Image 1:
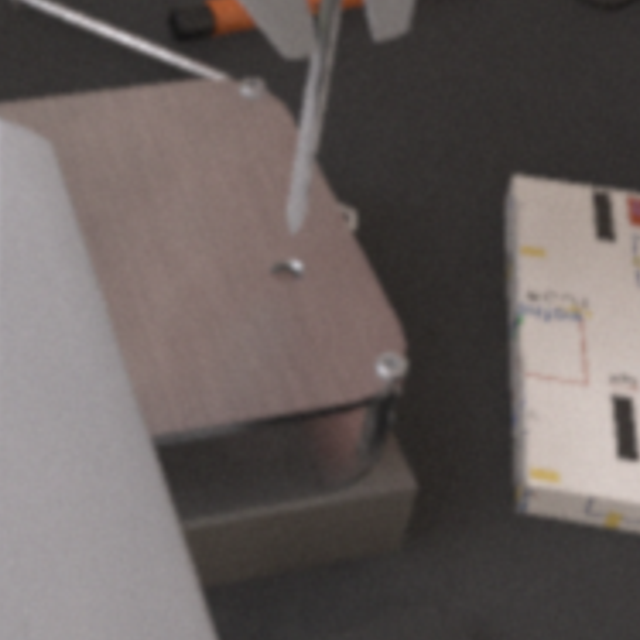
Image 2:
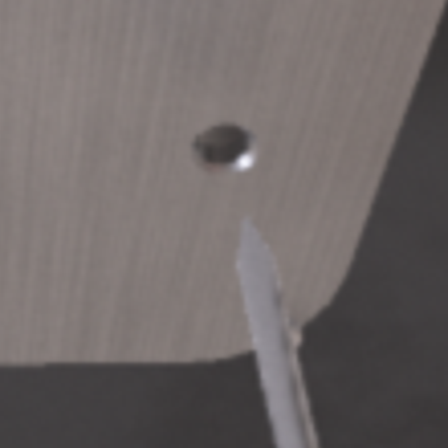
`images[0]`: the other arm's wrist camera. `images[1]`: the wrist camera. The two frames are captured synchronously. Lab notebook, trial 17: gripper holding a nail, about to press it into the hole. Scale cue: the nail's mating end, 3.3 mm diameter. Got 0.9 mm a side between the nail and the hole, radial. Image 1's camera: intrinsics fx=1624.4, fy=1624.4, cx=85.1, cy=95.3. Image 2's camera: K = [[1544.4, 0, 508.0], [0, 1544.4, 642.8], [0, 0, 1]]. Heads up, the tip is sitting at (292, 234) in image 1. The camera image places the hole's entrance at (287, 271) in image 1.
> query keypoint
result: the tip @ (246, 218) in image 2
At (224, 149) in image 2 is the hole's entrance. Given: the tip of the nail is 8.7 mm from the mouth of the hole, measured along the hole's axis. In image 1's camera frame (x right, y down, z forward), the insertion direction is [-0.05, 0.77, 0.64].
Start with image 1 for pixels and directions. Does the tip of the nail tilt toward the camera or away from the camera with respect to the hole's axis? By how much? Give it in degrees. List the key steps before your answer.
If it were straight, the nail would be seen about 46° from end-on
It's seen about 46° from end-on
Its back end leans 46 - 46 = 0°
So: 0 deg
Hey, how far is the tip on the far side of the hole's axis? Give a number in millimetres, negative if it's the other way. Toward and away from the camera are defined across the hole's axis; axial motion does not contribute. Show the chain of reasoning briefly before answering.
Image 1: tip at (292, 234), hole at (287, 271)
Image 2: tip at (246, 218), hole at (224, 149)
Let g be the gap along the axis, d the offset away from image 1's camera, and s the offset to the right in image 1
s ≈ -0.2 mm
In image 1 it looks 6.7 mm out along the axis: 0.7 g + 0.71 d = 6.7
In image 2 it looks 5.9 mm out along the axis: 0.74 g - 0.47 d + 0.48 s = 5.9
Solving: g = 8.7 mm, d = 0.9 mm
So: 0.9
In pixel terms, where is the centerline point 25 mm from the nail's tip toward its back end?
(309, 131)
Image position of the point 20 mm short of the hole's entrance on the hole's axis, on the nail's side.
(301, 192)
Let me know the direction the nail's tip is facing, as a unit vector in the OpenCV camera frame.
[-0.04, 0.77, 0.64]
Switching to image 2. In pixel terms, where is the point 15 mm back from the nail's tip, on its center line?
(277, 357)
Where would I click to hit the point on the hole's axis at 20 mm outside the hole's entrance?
(266, 328)
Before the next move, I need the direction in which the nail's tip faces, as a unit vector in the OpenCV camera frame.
[-0.24, -0.88, 0.40]
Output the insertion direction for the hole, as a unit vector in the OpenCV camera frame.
[-0.25, -0.89, 0.39]
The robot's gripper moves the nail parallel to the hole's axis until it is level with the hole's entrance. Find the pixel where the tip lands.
(228, 143)
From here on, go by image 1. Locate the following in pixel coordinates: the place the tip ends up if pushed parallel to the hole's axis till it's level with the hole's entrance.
(286, 267)
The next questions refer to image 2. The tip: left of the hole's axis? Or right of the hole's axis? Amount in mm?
right, 0.5 mm
